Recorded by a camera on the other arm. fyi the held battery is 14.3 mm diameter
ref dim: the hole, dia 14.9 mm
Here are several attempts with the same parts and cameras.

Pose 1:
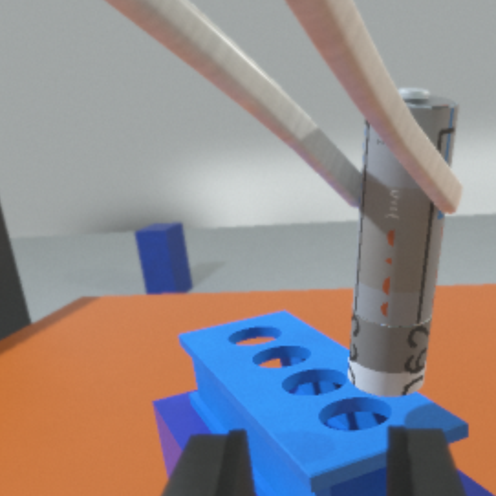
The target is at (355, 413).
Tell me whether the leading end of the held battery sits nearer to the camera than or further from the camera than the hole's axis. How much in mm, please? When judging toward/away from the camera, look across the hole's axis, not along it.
5 mm nearer
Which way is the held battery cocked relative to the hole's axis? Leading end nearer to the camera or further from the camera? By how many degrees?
7° further
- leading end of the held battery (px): (385, 378)

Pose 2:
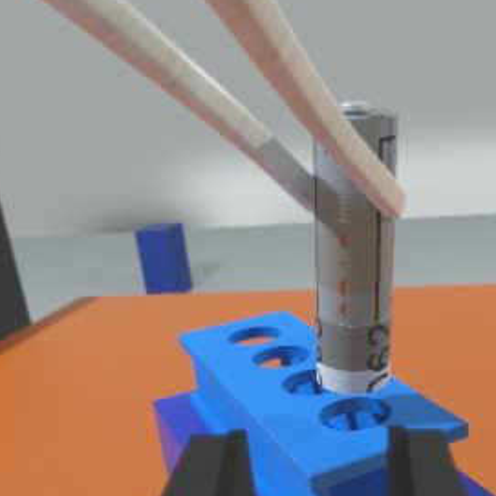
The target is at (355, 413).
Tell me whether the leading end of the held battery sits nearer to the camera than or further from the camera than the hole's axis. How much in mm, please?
0 mm
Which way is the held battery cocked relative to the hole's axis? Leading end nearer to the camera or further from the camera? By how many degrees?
4° further
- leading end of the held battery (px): (353, 378)

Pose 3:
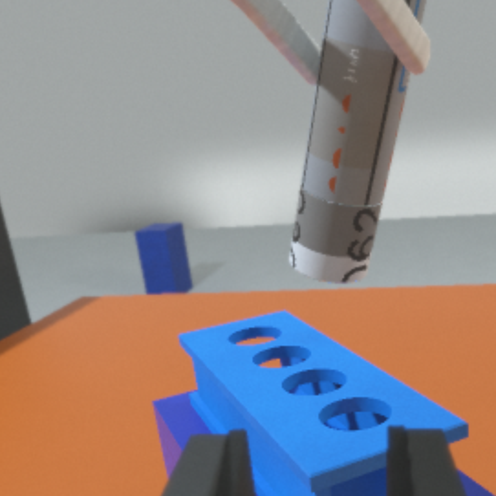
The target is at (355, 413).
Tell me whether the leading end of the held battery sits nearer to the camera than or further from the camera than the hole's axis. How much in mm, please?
3 mm nearer
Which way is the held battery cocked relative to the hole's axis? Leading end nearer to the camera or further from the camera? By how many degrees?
11° further
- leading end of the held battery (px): (328, 266)

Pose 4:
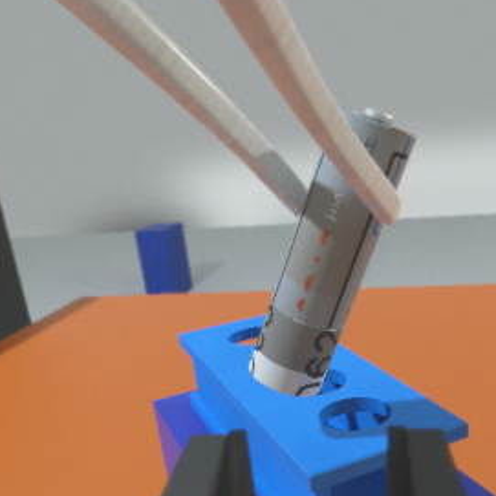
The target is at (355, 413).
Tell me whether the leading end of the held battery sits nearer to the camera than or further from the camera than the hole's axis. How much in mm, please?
2 mm nearer
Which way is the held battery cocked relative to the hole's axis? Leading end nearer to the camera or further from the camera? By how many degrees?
3° further
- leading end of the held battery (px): (284, 378)

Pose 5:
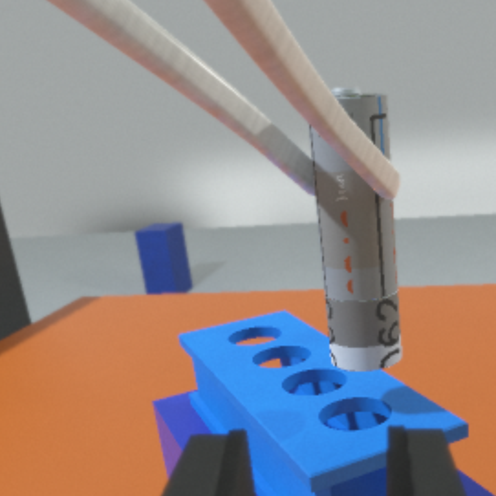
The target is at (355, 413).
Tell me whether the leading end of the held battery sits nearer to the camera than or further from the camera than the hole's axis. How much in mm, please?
4 mm further
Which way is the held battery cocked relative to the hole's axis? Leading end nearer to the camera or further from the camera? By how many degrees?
0°
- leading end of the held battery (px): (366, 359)

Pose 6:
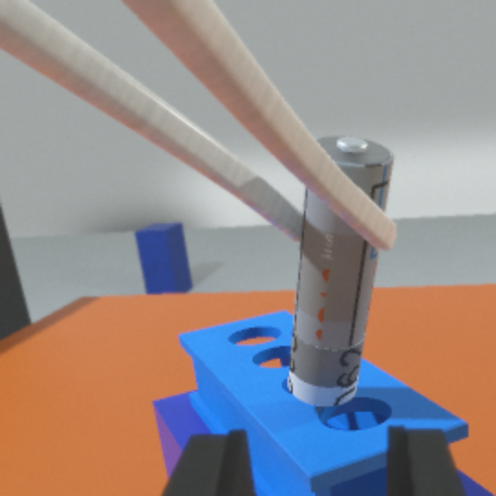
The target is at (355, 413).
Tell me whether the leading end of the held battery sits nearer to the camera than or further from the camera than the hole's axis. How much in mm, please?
6 mm further
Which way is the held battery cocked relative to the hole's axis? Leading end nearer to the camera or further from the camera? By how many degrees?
15° further
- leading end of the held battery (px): (322, 385)

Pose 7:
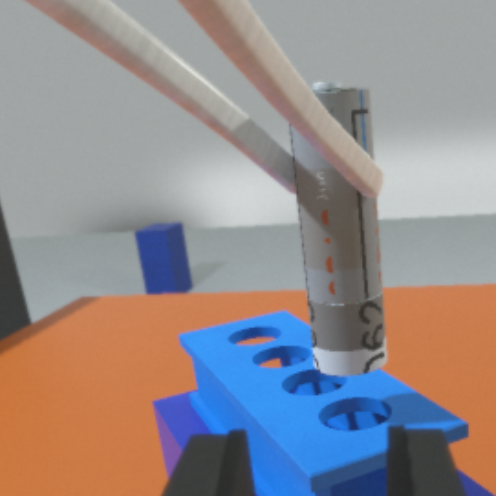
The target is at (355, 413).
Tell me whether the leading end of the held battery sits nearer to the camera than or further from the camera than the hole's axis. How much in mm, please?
0 mm
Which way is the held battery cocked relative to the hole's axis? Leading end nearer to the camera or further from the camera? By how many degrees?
0°
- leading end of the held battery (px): (350, 363)

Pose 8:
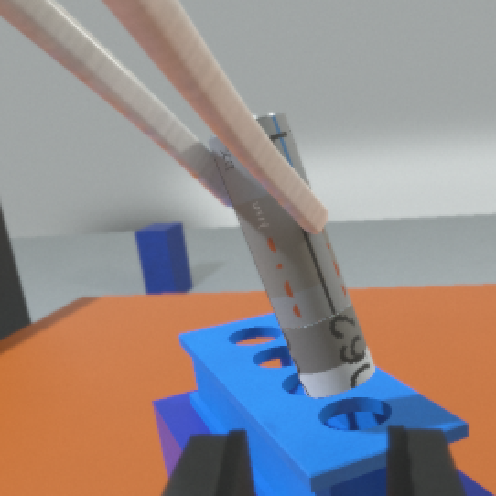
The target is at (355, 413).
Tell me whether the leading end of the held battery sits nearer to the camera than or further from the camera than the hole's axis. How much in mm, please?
2 mm nearer
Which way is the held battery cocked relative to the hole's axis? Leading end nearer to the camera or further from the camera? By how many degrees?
5° nearer
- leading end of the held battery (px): (341, 382)
